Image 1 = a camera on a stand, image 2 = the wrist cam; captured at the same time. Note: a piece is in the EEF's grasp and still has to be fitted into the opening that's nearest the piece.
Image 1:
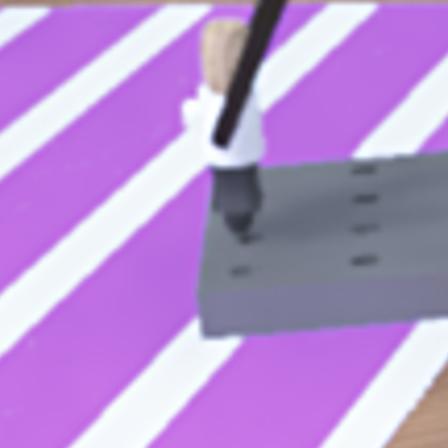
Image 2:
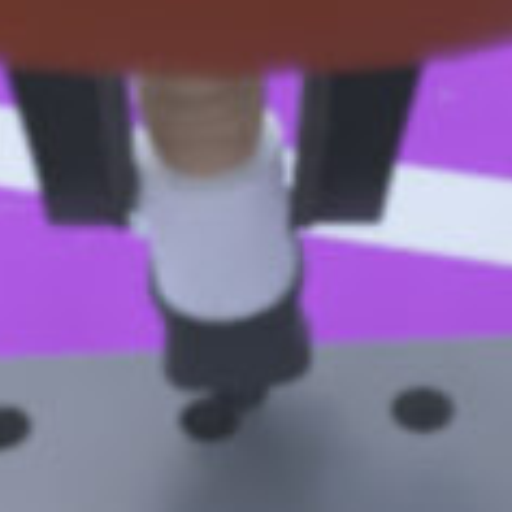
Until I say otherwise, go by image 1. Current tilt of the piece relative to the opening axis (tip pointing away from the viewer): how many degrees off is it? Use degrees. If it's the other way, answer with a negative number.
4
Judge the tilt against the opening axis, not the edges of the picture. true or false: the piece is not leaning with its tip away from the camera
false
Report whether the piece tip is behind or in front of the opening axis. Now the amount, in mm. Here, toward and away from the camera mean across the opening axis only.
behind, 3.3 mm
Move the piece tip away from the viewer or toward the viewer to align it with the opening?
toward
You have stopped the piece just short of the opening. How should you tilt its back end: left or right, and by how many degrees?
Left, 2°
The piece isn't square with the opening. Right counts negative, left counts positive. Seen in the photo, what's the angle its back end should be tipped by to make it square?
2°
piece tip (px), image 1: (239, 230)
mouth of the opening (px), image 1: (248, 239)
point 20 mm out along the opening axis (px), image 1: (237, 142)
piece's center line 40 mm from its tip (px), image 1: (225, 38)
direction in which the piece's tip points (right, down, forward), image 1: [0.03, 0.88, 0.48]
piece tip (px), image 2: (243, 395)
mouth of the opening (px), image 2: (210, 418)
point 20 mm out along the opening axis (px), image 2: (199, 251)
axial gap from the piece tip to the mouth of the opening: 1.0 mm
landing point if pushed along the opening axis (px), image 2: (244, 402)
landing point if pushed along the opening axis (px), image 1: (239, 234)
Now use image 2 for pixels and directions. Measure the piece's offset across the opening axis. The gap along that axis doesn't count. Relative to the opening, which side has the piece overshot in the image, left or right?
Right
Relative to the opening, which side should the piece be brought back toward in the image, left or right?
Left
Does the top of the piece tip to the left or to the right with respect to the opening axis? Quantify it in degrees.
left, 4°
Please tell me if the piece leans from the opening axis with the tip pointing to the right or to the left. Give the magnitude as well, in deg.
right, 4°
